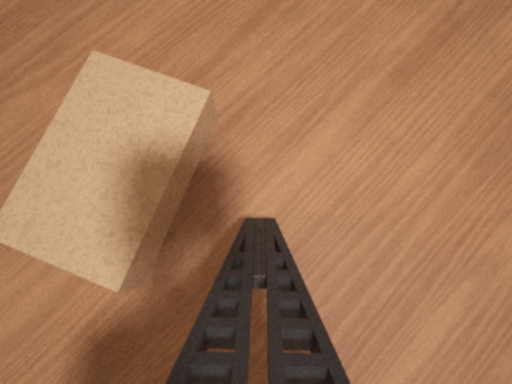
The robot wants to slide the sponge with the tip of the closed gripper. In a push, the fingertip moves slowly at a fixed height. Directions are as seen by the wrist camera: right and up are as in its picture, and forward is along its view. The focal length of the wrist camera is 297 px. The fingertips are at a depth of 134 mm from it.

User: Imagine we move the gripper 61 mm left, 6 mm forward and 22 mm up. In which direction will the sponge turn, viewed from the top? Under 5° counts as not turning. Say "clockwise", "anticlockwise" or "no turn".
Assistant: no turn

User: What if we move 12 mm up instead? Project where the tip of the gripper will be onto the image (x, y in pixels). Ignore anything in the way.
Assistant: (260, 195)

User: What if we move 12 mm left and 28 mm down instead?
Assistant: (234, 285)

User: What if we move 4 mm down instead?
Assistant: (260, 232)

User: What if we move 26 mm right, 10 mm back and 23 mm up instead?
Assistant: (322, 170)
